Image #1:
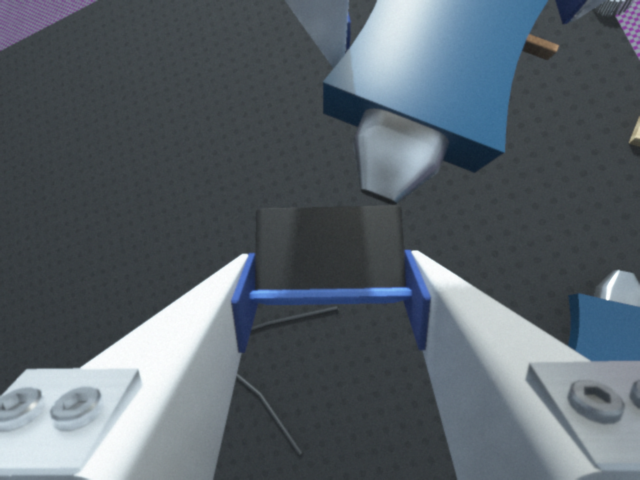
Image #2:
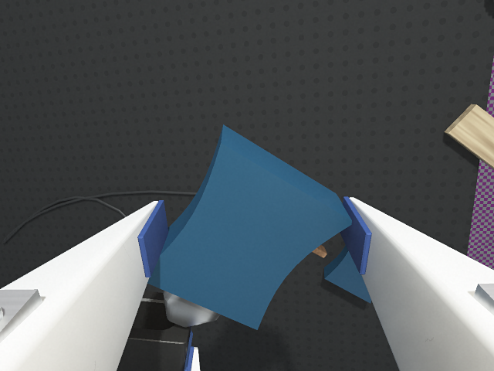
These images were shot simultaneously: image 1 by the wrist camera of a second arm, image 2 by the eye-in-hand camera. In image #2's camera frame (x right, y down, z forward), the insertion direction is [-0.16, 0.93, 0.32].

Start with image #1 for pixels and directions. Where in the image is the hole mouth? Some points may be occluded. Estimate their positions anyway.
(328, 219)

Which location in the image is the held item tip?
(378, 197)

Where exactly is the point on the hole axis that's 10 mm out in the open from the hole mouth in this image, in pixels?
(328, 191)

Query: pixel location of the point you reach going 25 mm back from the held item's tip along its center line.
(406, 127)

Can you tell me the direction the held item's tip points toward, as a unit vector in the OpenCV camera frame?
[-0.38, 0.92, -0.08]

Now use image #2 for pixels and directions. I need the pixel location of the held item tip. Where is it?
(178, 317)

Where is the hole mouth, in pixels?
(147, 313)

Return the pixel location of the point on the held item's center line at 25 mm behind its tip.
(204, 283)

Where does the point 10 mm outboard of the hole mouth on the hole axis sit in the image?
(148, 296)

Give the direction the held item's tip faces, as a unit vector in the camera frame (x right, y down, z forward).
[-0.54, 0.77, 0.34]

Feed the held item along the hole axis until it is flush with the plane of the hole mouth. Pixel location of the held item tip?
(177, 326)

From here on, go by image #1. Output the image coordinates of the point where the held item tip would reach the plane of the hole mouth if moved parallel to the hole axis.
(379, 213)

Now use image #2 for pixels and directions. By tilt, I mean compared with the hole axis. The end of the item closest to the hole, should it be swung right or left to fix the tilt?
It should be swung right.

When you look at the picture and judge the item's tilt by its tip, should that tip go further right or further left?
The tip should go further right.

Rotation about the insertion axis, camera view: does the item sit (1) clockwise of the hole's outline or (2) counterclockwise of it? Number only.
2

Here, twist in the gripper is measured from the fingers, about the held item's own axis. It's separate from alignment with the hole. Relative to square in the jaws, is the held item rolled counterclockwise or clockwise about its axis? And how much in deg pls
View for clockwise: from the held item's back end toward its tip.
3 degrees counterclockwise

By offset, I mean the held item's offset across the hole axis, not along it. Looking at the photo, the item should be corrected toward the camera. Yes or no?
No

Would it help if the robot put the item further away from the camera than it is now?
Yes

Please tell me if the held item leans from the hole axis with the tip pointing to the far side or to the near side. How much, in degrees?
9 degrees to the far side

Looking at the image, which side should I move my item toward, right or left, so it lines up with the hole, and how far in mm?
Left, 15.0 mm

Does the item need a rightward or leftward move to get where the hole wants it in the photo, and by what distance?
Leftward, 15.0 mm
